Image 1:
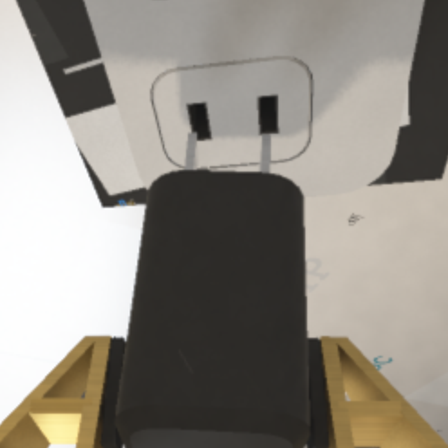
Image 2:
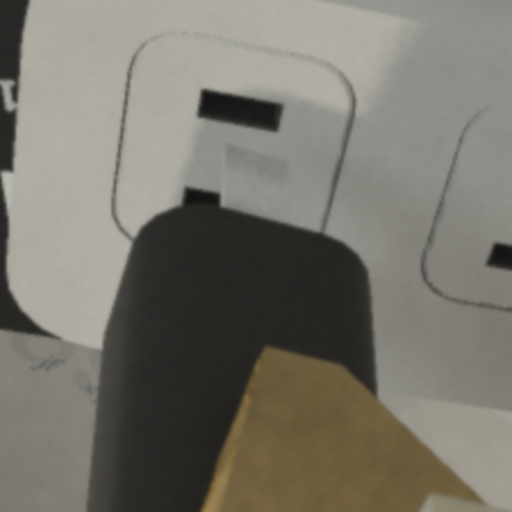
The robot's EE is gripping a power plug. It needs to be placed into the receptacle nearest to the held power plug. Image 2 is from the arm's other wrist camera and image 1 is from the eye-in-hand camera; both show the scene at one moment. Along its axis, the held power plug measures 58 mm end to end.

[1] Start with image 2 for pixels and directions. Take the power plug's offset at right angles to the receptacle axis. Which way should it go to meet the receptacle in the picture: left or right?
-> Left

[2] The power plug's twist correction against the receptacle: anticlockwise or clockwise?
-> The twist correction is anticlockwise.

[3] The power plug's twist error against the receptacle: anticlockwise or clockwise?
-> The twist error is clockwise.

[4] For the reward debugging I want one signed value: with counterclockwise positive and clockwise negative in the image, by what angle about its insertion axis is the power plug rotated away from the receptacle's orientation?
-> -7.0°

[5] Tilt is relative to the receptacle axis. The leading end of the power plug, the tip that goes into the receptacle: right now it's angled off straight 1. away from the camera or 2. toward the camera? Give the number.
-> 1

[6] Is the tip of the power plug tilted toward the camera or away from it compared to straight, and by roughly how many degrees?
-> Away from the camera, 2.3°

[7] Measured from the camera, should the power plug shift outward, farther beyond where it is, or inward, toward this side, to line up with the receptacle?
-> Outward

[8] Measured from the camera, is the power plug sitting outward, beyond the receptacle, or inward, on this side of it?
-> Inward
